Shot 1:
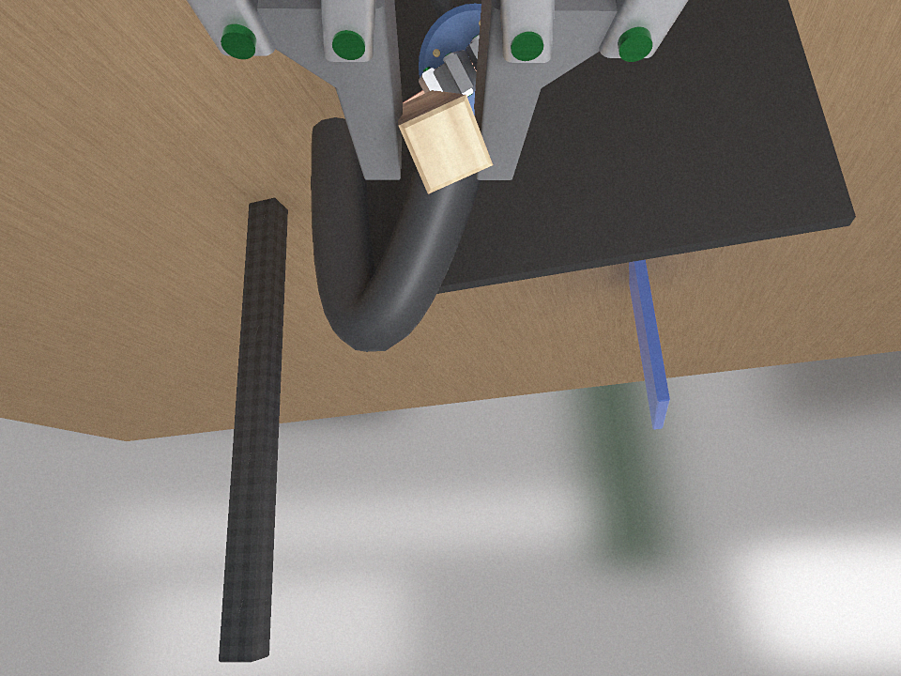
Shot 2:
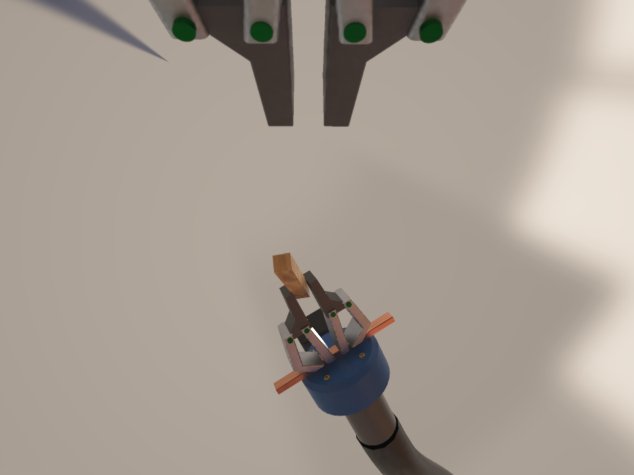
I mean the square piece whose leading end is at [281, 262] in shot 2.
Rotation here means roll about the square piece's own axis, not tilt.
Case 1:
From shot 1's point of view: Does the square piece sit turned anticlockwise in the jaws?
yes

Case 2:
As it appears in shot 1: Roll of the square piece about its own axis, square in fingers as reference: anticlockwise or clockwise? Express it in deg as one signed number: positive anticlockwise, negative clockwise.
23

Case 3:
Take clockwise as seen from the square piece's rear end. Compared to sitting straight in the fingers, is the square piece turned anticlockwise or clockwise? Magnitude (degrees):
23° anticlockwise

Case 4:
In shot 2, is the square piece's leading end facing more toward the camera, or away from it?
toward
